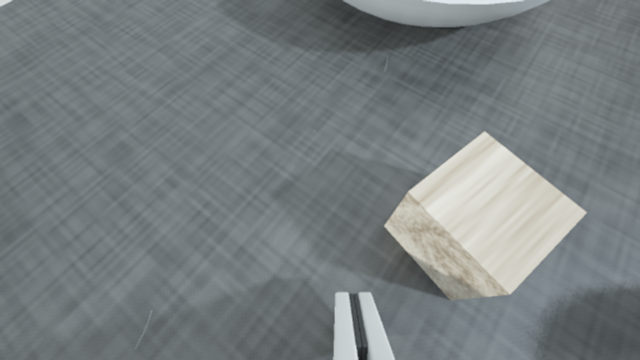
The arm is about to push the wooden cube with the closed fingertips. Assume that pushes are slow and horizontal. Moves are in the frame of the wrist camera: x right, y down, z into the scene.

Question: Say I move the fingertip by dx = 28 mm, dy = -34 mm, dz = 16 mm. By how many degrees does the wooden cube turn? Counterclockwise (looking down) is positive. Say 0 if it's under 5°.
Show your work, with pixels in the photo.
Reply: The push goes from (352, 319) to (419, 214).
In the photo, it goes mostly up.
The center of mass is at (466, 220). Projected to the push's height, it's at (456, 226).
The push's line passes left of the center of mass.
Pushing up, left of the center of mass, turns it clockwise.
Answer: -25
